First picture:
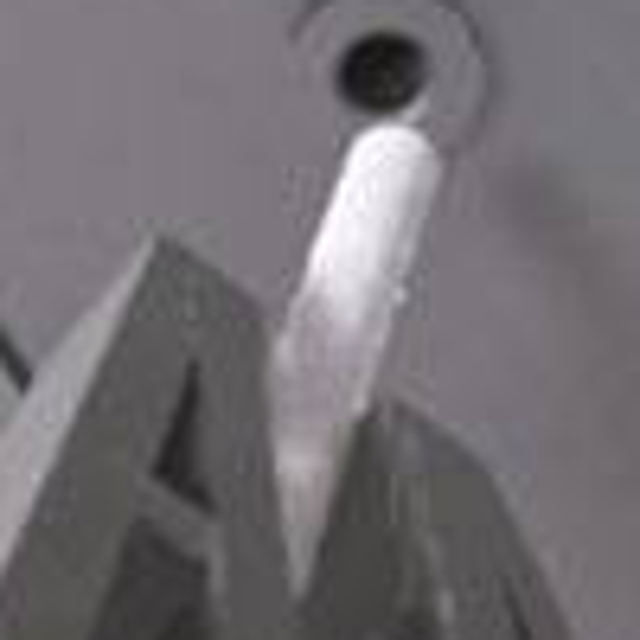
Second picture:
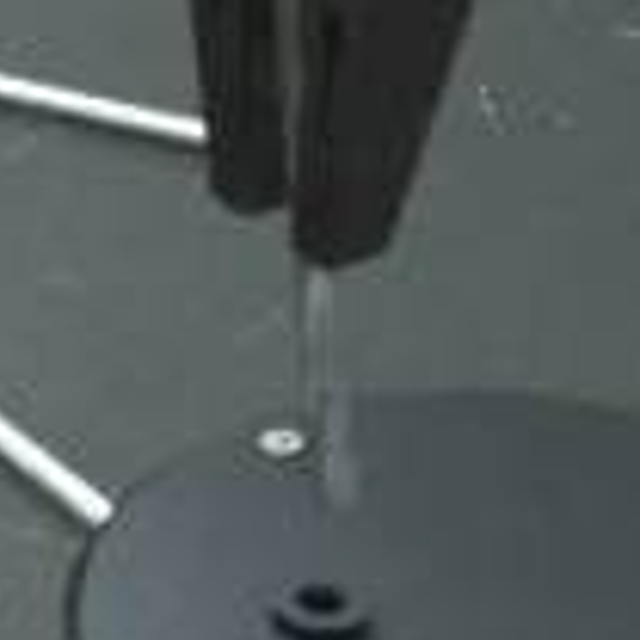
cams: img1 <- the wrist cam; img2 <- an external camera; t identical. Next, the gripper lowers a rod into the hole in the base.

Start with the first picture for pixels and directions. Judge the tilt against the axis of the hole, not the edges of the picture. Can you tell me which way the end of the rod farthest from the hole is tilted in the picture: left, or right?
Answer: Left
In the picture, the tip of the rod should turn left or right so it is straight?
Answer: left
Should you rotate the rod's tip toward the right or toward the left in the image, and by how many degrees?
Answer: Toward the left, 9°
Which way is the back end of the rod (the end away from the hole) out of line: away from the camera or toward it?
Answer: Toward it
